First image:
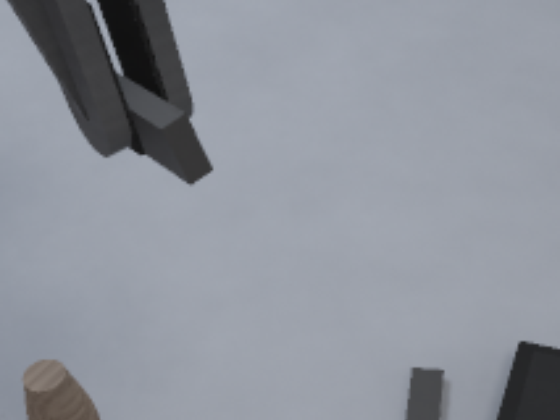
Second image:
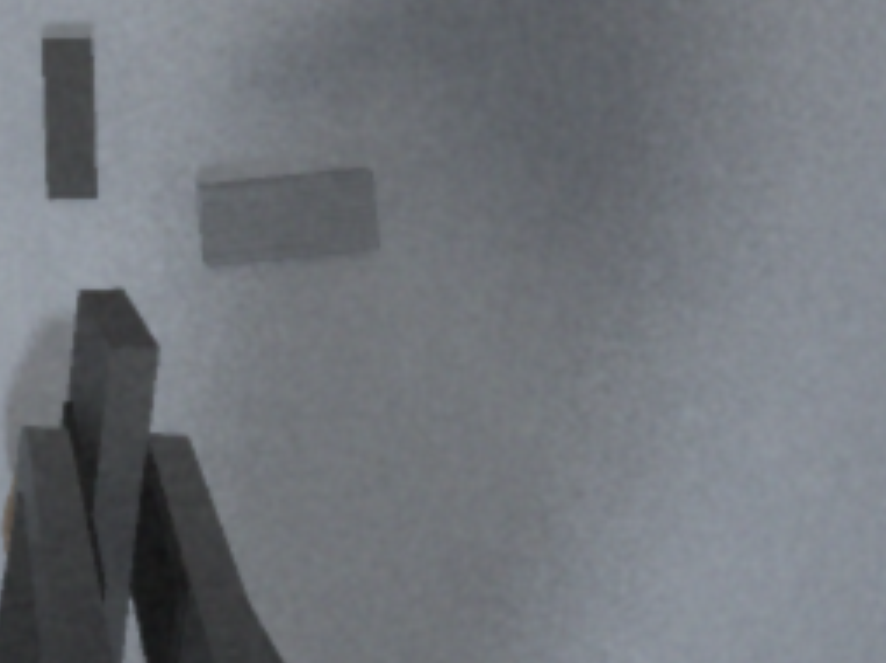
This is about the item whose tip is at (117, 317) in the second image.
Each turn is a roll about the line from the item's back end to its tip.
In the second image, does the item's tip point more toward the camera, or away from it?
toward
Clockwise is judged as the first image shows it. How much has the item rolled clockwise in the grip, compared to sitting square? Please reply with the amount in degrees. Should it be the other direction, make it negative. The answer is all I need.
-9
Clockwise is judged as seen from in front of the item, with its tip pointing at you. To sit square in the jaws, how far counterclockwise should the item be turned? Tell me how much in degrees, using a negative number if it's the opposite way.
-9
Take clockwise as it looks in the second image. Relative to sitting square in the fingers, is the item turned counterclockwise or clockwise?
counterclockwise
